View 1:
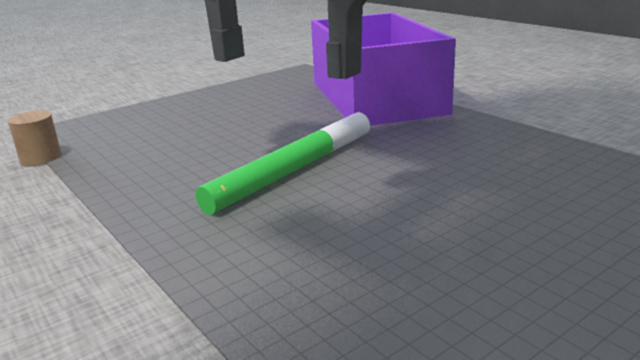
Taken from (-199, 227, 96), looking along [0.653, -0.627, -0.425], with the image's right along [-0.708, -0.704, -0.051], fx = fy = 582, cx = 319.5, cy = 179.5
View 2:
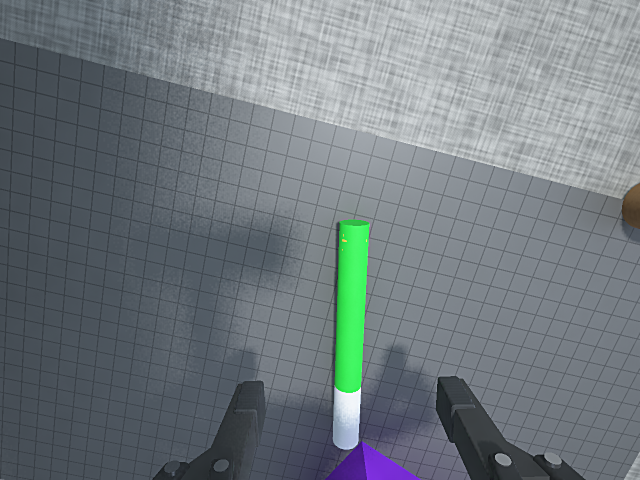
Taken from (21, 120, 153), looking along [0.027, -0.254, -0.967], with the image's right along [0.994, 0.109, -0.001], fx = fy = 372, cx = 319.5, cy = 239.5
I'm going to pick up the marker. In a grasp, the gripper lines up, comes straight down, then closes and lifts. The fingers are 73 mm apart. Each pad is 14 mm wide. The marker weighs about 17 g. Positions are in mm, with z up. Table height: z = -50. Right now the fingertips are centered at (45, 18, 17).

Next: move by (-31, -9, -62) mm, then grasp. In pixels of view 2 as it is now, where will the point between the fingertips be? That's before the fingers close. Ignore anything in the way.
(287, 335)

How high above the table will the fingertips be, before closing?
5 mm

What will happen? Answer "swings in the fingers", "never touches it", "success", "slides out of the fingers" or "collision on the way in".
collision on the way in
